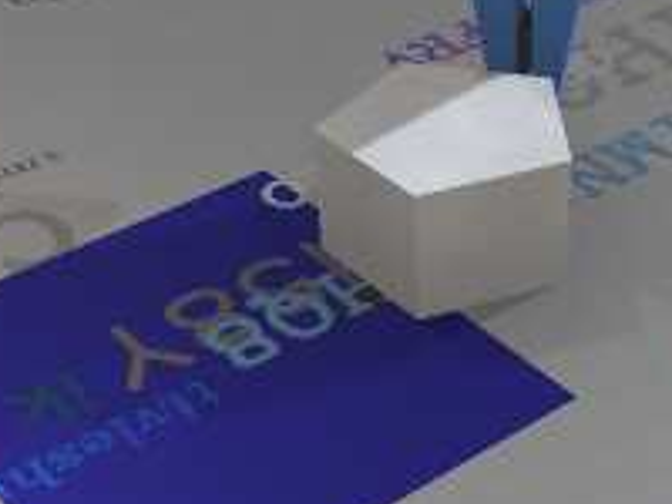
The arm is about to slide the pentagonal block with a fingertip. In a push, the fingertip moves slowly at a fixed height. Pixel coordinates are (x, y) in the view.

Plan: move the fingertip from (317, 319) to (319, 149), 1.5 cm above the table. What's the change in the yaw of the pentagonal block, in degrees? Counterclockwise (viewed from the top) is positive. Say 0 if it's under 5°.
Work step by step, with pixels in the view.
In the view, it goes mostly up.
The center of mass is at (451, 183). Projected to the push's height, it's at (451, 191).
The push's line passes left of the center of mass.
Pushing up, left of the center of mass, turns it clockwise.
Answer: -31
